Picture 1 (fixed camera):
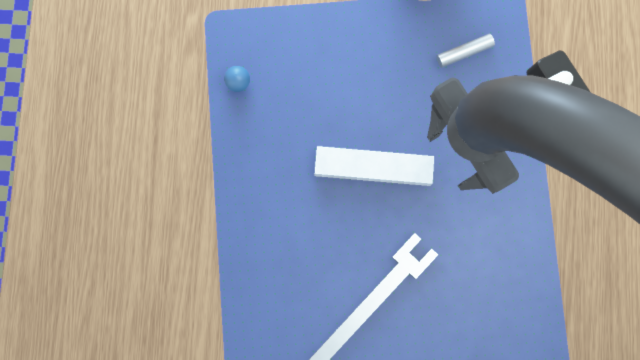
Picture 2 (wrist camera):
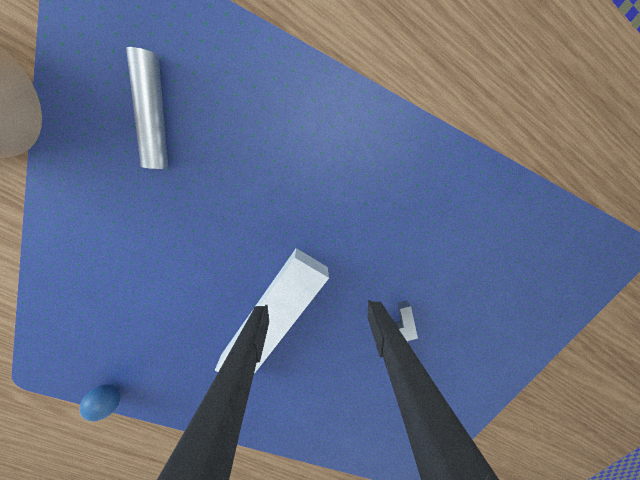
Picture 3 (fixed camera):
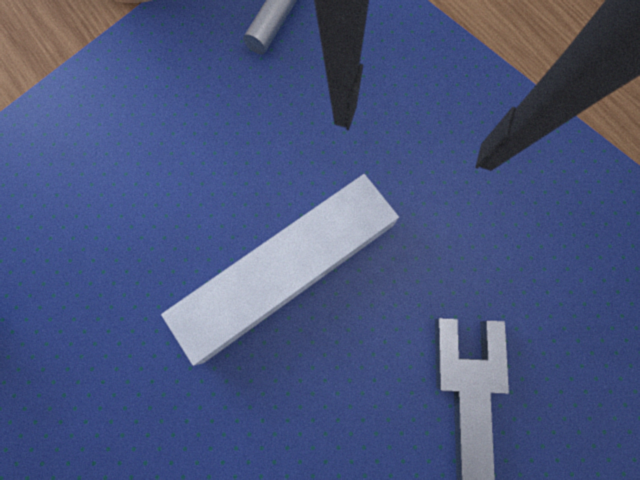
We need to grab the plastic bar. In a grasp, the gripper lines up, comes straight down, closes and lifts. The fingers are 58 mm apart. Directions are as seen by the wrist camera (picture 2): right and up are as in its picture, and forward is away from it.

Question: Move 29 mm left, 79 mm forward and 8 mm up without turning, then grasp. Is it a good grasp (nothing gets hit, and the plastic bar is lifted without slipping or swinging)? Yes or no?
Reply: No

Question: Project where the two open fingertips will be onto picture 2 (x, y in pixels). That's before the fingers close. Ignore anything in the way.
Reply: (253, 279) and (319, 276)

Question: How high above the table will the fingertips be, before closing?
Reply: 8 mm

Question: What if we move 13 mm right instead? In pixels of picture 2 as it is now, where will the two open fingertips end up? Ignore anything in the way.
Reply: (290, 312) and (389, 308)

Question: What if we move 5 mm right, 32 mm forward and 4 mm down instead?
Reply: (284, 305) and (366, 302)

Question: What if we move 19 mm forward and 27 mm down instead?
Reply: (274, 346) and (362, 342)

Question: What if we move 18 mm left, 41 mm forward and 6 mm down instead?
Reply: (254, 305) and (333, 302)

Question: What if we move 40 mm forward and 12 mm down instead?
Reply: (279, 314) and (357, 310)

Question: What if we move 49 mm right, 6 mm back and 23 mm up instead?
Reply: (354, 274) and (456, 270)
